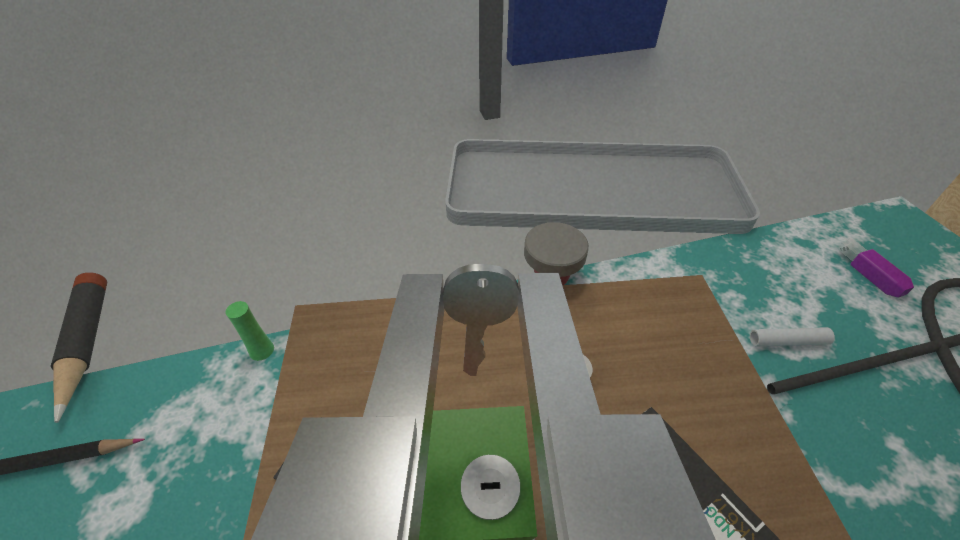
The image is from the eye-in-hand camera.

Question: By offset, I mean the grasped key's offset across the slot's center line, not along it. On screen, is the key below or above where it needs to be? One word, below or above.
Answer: above
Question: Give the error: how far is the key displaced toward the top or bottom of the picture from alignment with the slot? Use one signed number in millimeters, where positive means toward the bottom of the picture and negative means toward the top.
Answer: -35.3 mm
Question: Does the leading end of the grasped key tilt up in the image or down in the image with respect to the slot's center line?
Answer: Down
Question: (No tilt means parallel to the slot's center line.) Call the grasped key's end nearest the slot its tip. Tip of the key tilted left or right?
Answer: Left
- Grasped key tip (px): (473, 373)
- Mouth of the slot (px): (490, 485)
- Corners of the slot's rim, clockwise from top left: (480, 482), (500, 481), (500, 488), (480, 490)
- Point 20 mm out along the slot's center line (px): (491, 477)
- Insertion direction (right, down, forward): [-0.01, 0.55, 0.84]
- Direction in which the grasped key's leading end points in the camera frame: [-0.08, 0.76, 0.64]
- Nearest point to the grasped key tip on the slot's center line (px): (493, 465)
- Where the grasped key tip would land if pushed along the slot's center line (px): (473, 406)
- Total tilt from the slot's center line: 17 deg
